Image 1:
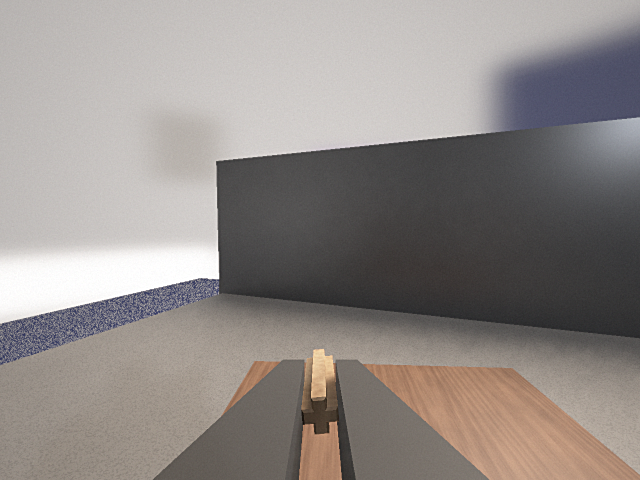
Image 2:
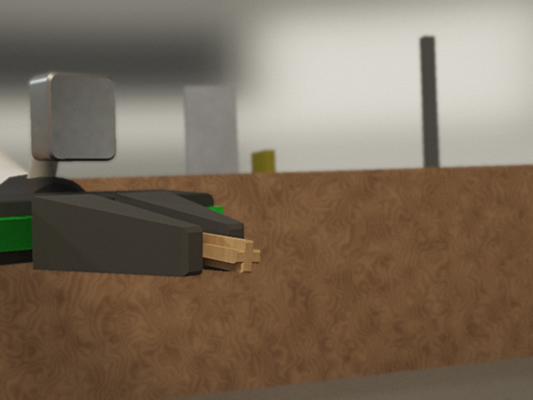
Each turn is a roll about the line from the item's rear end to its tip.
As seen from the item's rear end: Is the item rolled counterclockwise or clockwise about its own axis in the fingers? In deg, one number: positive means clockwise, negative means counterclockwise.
-5
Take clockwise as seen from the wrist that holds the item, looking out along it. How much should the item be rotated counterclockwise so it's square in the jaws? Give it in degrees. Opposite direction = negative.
-5
